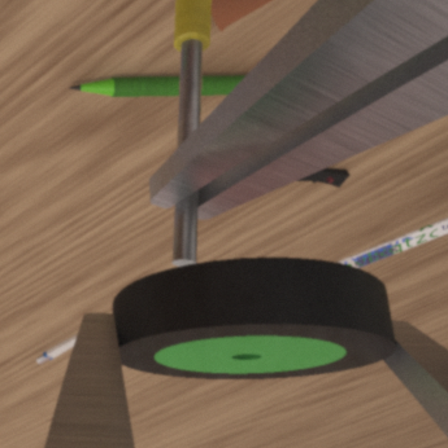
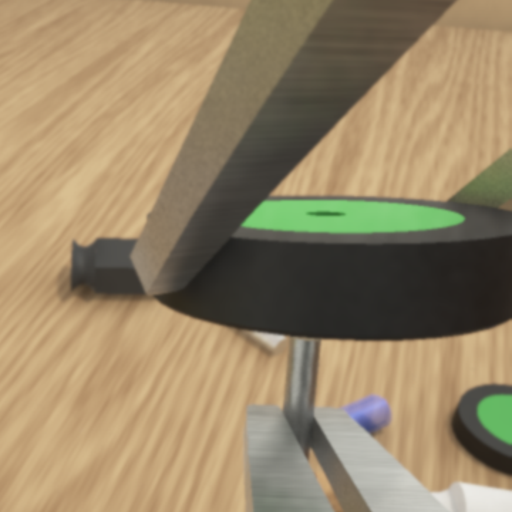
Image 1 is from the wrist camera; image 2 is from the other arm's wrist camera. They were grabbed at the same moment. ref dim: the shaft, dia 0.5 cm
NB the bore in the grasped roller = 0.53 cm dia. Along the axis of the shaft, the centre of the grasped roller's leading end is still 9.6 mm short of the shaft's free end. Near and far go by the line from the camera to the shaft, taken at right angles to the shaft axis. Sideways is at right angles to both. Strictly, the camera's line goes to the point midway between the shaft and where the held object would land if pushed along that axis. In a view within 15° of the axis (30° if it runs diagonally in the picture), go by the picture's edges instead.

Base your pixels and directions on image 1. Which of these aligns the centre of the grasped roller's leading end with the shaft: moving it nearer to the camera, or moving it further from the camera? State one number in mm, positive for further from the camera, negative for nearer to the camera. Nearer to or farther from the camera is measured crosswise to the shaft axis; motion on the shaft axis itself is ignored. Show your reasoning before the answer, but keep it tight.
Image 1: leading end at [241, 299], shaft at [184, 263]
Image 2: leading end at [319, 291], shaft at [305, 337]
Let g be the gap along the axis, d the offset away from image 1's camera, and s the offset to the right in image 1
s ≈ 11.1 mm
In image 1 it looks 6.5 mm out along the axis: 0.95 g + 0.3 d - 0.01 s = 6.5
In image 2 it looks 1.3 mm across the axis (right is positive): -0.86 d - 0.52 s = 1.3
Solving: g = 9.6 mm, d = -8.2 mm
Final answer: 8.2
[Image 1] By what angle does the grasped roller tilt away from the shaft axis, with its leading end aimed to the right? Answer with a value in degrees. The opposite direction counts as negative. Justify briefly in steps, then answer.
Leading end at [241, 299]
10 mm back along its center line: [246, 351]
If it were straight, that would be at [241, 352]
The difference has a component of 4.7 px to the right
At about 5.72 px/mm, that's 4.7 / 5.72 = 0.8 mm
Its back end leans asin(0.8 / 10) = 5° that way, so its leading end points to the left
Final answer: -5
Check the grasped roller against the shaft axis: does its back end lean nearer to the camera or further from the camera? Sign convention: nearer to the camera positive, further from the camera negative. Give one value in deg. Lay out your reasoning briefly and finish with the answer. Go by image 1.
If it were straight, the grasped roller would be seen about 75° from end-on
It's seen about 74° from end-on
Its back end leans 75 - 74 = 1° nearer to the camera, so its leading end points further from the camera
Final answer: 1
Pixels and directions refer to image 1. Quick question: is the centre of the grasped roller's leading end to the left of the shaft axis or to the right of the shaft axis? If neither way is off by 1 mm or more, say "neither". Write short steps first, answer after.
Leading end at [241, 299], shaft at [184, 263]
Gap along the axis ≈ 9.6 mm
Pushed straight on, it lands at [241, 251]
Its miss has a component of 57.2 px to the right
Scale that way ≈ 5.14 px/mm
Offset = 57.2 / 5.14 = 11.1 mm
Final answer: Right
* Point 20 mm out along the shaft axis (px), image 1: [181, 358]
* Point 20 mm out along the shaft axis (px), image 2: [317, 212]
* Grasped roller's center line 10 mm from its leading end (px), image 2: [325, 220]
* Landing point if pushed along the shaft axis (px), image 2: [313, 357]
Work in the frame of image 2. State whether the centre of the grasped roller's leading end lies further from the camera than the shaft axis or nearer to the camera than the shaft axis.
Nearer
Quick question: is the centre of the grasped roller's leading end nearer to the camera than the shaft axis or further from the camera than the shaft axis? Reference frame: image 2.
Nearer
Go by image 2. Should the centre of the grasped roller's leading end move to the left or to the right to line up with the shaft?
Left
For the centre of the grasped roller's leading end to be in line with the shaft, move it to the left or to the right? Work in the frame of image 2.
Left
